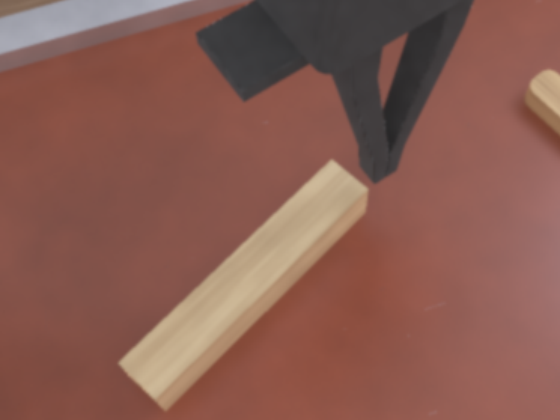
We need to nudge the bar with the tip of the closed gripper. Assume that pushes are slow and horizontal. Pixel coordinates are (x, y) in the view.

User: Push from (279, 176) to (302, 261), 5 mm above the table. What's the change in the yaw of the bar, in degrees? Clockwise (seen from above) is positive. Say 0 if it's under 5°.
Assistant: 21
